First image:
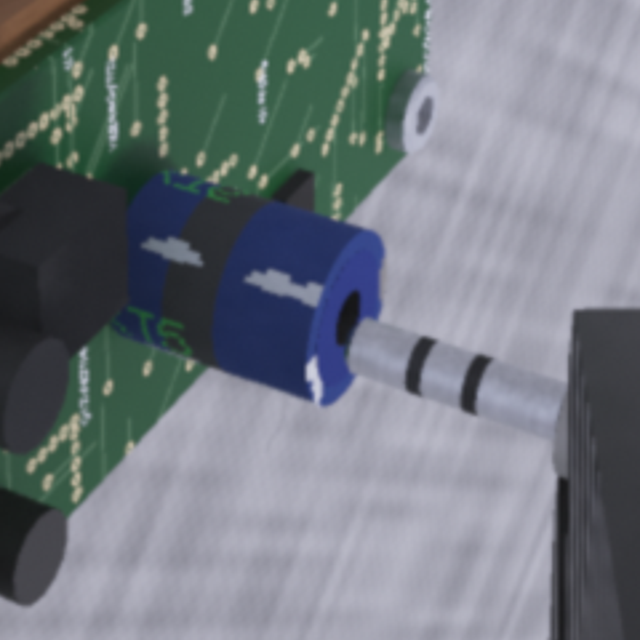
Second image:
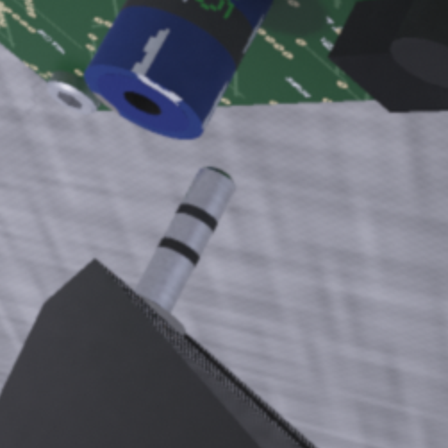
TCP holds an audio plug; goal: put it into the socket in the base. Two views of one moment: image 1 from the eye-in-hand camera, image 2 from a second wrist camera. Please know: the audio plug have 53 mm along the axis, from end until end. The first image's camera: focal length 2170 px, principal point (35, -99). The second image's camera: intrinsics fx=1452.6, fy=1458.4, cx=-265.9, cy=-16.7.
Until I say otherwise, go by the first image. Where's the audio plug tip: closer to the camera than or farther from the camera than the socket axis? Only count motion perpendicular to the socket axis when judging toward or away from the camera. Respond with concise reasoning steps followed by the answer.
The first image: leading end at (353, 343), socket at (347, 318)
The second image: leading end at (219, 174), socket at (142, 102)
Let g be the gap along the axis, d the offset away from the first image's camera, and s the offset downward in the first image
s ≈ 1.4 mm
In the first image it looks 0.7 mm out along the axis: 0.94 g + 0.34 d = 0.7
In the second image it looks 8.7 mm across the axis (right is positive): -0.93 d - 0.37 s = 8.7
Solving: g = 4.3 mm, d = -9.9 mm
=> Closer

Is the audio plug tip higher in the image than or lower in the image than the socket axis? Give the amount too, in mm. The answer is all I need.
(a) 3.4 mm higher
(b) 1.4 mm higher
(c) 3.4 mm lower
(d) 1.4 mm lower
d
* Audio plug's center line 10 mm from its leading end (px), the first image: (509, 395)
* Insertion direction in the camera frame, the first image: [-0.84, -0.20, 0.51]
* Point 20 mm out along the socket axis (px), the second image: (40, 284)
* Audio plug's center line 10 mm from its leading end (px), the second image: (168, 271)
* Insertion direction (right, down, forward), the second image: [0.54, -0.79, 0.29]
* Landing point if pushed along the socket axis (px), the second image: (241, 133)
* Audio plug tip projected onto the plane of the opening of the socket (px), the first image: (287, 321)
